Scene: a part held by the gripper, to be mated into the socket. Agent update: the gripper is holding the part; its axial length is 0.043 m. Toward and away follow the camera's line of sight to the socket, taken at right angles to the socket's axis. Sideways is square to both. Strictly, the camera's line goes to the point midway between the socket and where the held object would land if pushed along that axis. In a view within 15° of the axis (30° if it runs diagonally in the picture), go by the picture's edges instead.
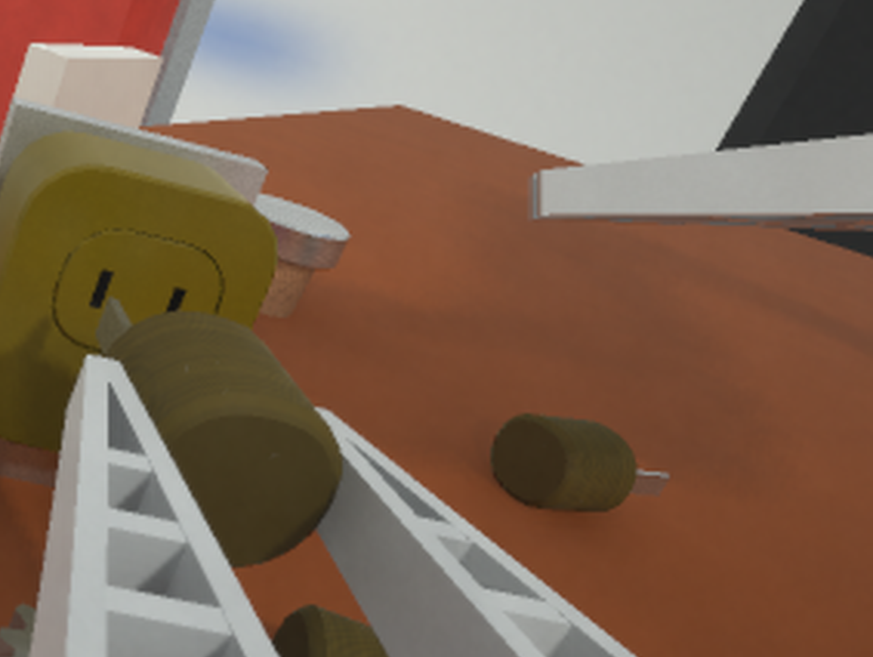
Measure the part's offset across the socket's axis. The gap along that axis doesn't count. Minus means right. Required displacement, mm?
-1.0 mm
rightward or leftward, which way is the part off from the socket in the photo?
leftward
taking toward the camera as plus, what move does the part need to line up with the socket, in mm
-2.2 mm
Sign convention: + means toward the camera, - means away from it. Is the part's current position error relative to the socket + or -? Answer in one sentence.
The error is +.
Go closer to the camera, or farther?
Farther.
